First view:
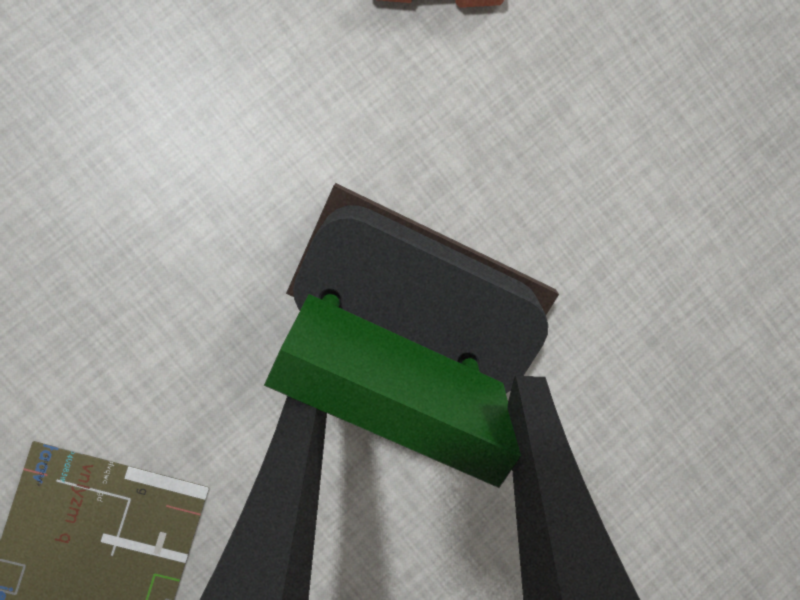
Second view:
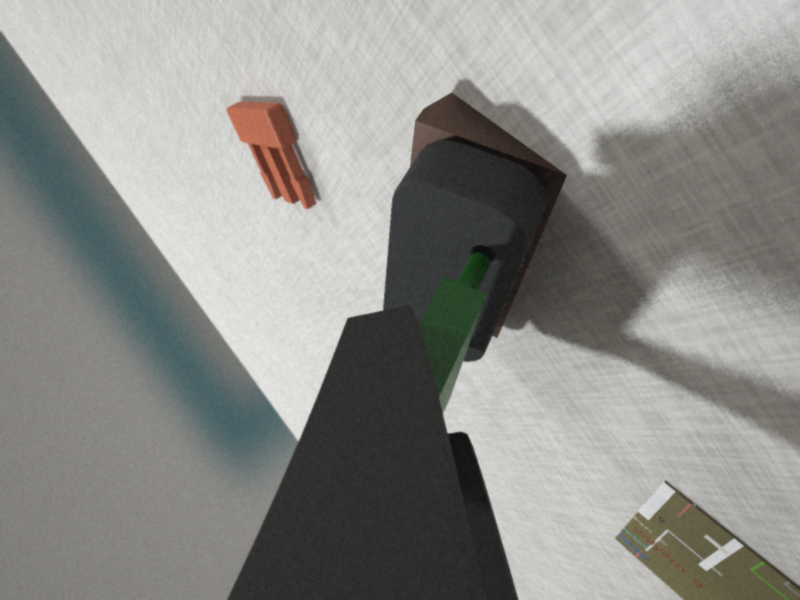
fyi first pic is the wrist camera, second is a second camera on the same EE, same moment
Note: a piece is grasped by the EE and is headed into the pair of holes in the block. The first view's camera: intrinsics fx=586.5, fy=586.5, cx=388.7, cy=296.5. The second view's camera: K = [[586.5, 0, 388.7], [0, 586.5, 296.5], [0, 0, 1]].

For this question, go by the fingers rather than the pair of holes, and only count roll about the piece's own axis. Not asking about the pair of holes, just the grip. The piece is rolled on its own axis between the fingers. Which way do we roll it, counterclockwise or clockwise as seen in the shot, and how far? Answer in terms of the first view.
Counterclockwise, 25°
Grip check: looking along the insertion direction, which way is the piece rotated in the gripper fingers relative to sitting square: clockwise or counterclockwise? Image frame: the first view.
Clockwise
